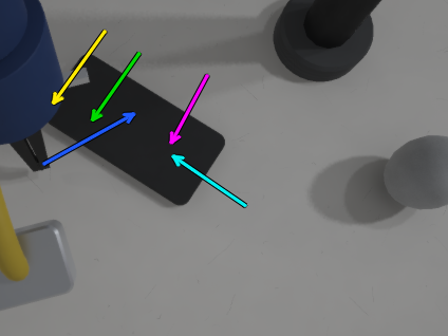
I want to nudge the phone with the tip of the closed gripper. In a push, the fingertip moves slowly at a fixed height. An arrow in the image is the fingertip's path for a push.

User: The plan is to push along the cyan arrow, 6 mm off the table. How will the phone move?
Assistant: It slides along with almost no turn.
